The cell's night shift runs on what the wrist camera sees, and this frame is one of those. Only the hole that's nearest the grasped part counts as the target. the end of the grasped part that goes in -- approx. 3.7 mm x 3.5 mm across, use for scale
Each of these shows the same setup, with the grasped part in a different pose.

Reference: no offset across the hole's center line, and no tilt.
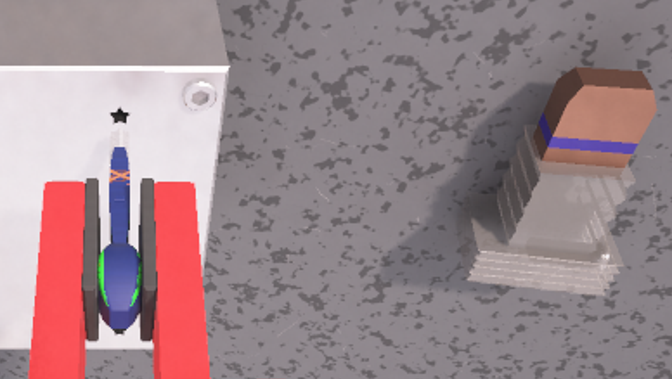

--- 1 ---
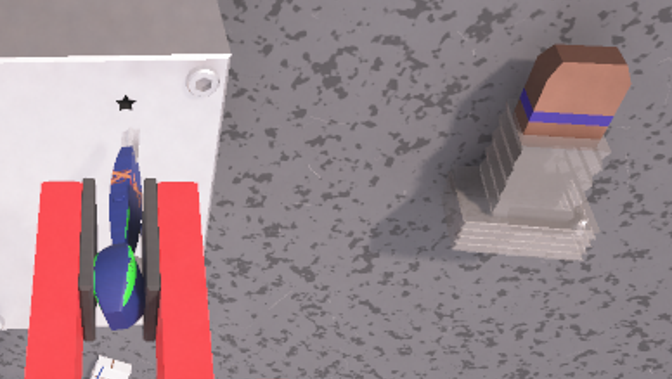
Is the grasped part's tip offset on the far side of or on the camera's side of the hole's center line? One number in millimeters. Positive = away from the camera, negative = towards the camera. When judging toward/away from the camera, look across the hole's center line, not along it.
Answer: -2.1
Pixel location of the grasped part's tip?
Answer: (131, 132)
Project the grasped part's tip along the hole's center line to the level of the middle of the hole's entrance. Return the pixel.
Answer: (129, 95)
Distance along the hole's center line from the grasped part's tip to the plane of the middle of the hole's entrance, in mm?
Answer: 12.2 mm

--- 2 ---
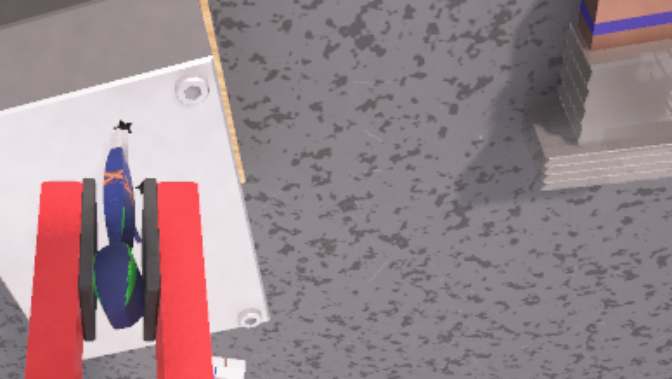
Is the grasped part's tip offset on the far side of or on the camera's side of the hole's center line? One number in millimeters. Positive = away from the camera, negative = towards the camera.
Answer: -4.0
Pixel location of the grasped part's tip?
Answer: (119, 134)
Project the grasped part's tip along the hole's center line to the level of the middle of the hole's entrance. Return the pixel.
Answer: (117, 113)
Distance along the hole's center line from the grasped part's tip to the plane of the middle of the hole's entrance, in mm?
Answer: 6.6 mm

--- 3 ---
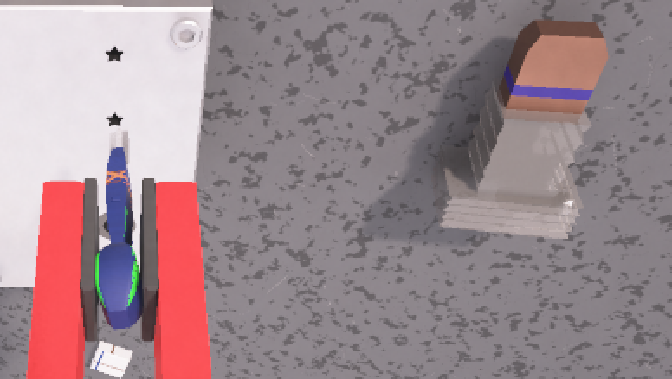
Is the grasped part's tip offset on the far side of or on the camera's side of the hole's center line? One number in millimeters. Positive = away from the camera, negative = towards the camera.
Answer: 1.2
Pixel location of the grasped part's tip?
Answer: (119, 134)
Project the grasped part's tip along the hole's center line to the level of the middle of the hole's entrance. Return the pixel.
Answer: (119, 59)
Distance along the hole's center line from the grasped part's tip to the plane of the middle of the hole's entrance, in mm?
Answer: 27.5 mm

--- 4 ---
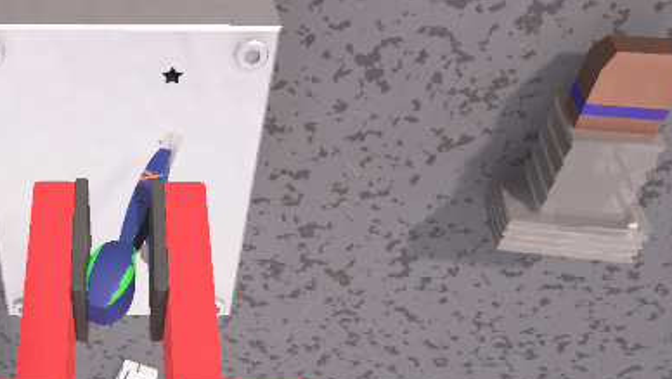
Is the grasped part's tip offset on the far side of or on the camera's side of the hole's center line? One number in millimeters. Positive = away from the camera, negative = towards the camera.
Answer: 3.5
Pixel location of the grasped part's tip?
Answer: (175, 136)
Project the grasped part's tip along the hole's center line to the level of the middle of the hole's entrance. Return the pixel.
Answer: (171, 90)
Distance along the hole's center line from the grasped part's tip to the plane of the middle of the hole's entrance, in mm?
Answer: 15.9 mm

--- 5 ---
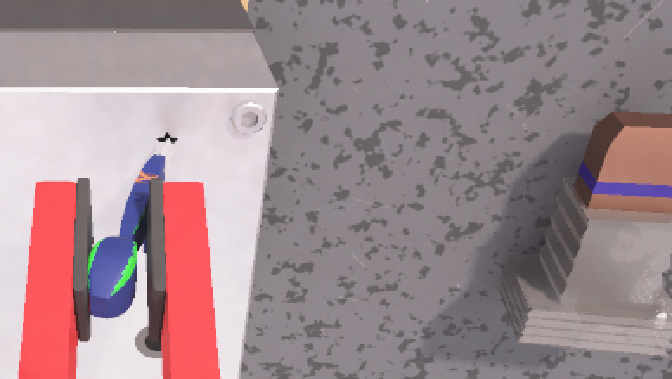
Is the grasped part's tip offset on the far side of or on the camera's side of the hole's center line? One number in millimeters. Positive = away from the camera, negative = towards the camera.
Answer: -0.2
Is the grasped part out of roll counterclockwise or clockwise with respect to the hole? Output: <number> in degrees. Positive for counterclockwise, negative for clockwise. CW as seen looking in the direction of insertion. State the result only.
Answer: 0
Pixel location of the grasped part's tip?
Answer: (168, 145)
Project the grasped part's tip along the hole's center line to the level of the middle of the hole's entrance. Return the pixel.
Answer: (167, 141)
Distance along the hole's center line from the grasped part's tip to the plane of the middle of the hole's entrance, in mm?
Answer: 1.8 mm

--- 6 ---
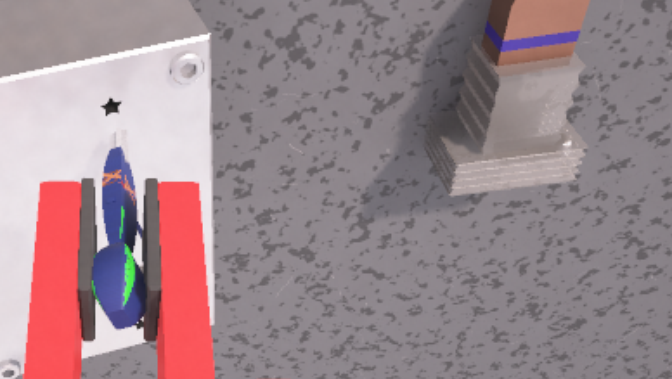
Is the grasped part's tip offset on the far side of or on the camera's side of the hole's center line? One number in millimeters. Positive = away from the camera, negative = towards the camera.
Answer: 2.5
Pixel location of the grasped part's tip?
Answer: (120, 134)
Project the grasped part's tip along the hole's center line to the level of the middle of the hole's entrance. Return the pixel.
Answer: (113, 117)
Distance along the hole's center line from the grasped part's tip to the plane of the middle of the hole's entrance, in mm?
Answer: 5.9 mm

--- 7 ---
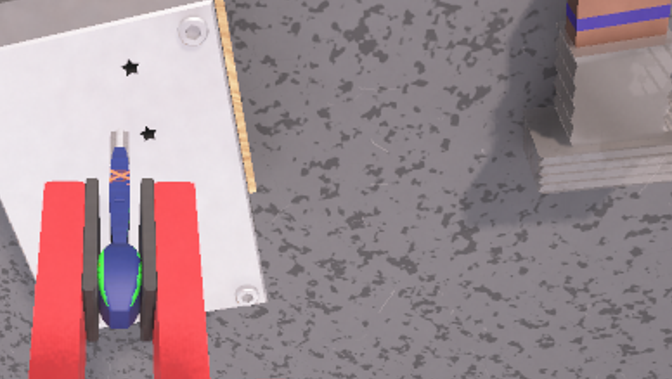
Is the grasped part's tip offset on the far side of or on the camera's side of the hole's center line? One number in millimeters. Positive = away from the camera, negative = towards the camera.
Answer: 0.4
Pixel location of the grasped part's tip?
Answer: (119, 134)
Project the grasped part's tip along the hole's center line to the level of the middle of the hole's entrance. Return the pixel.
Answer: (124, 68)
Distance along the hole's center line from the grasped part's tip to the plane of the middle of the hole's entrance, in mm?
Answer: 29.6 mm
